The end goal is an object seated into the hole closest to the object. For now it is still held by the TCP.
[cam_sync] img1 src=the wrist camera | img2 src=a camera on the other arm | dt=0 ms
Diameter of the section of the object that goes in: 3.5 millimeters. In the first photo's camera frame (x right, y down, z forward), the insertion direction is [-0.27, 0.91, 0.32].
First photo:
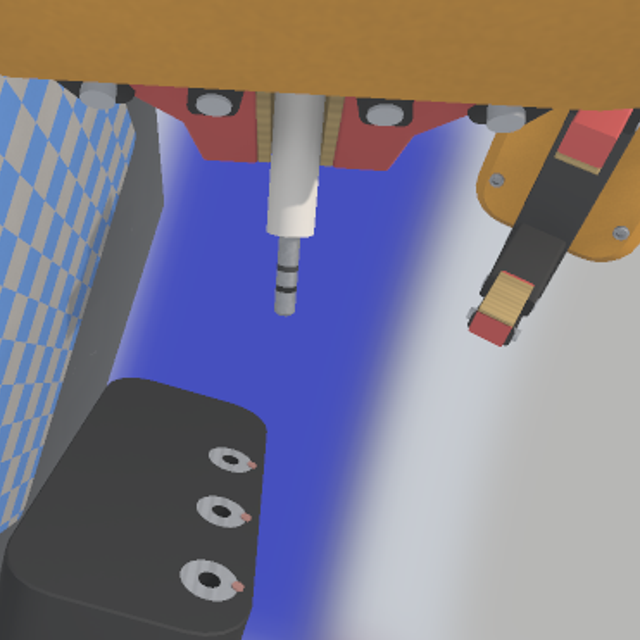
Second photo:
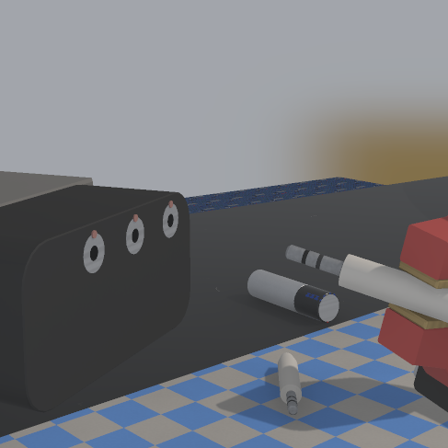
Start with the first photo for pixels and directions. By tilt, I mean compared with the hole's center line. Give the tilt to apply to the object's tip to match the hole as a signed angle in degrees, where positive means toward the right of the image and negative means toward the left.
-13°
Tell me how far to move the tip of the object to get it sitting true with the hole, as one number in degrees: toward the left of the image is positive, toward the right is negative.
13°
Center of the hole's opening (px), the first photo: x=221, y=511
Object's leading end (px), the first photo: x=284, y=313
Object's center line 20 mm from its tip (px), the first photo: x=292, y=195
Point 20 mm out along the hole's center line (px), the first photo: x=250, y=419
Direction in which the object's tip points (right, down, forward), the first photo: [-0.05, 0.94, 0.33]
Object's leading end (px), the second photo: x=287, y=250
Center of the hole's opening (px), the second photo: x=135, y=235
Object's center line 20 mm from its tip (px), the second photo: x=370, y=278
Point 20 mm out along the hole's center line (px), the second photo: x=204, y=243
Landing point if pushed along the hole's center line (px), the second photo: x=137, y=234
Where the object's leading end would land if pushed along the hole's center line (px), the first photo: x=221, y=515
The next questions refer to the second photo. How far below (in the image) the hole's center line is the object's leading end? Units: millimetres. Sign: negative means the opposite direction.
-0.4
